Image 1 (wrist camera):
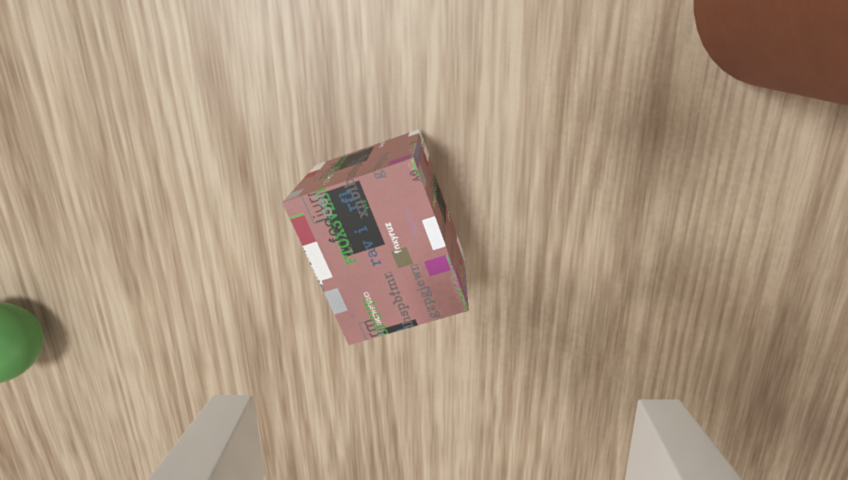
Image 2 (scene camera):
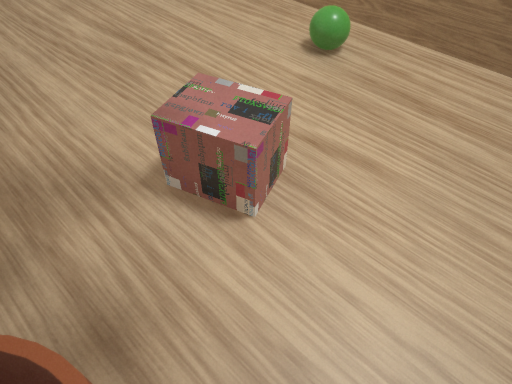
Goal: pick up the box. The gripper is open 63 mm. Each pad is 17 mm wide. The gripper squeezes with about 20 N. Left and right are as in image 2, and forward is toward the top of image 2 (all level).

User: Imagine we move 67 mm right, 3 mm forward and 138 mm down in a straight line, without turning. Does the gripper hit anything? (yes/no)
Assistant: no
